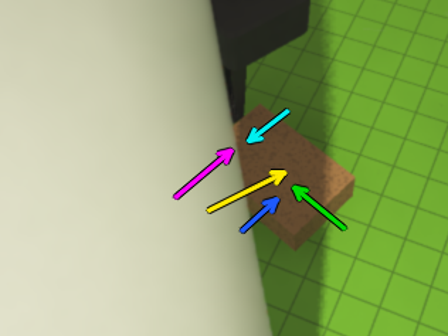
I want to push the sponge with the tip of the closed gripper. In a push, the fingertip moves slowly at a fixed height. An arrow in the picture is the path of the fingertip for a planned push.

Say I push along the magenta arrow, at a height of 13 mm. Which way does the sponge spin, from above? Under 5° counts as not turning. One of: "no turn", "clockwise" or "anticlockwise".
clockwise
